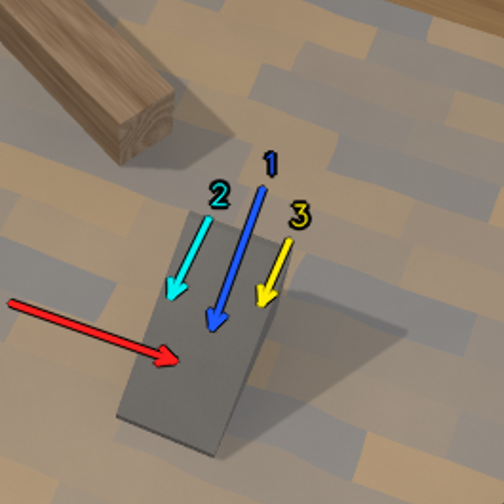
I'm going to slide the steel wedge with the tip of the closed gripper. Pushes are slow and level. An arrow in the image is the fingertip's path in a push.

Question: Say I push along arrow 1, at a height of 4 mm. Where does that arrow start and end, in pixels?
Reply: From (262, 189) to (212, 327)

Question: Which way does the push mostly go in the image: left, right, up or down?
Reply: down

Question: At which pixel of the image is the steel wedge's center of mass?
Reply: (210, 324)

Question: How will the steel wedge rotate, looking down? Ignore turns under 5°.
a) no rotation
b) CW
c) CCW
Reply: a
